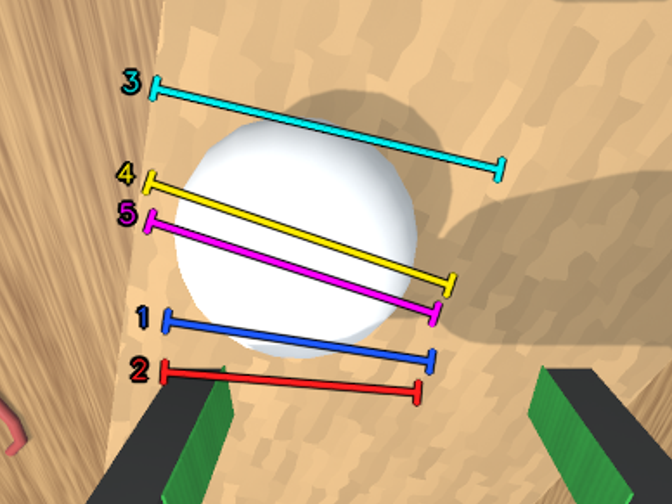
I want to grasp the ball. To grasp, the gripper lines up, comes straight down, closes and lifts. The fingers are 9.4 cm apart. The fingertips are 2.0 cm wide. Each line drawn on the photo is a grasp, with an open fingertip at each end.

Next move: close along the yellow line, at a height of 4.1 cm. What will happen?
It's held firmly, and lifts cleanly.
